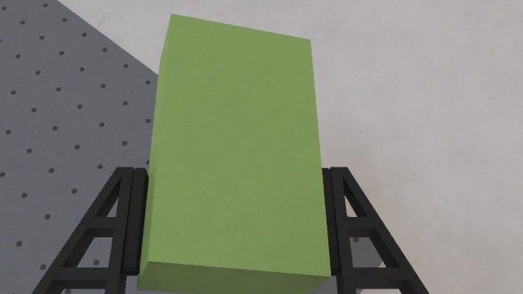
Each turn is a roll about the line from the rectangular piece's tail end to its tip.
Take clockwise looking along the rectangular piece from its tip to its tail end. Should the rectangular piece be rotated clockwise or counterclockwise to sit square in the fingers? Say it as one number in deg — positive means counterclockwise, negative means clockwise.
-15.4
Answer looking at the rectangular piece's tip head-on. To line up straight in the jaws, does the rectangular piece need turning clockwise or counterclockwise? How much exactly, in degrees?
15.4° clockwise
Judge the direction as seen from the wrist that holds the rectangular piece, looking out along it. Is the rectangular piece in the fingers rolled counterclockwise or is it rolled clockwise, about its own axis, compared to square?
clockwise
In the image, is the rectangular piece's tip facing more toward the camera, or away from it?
away
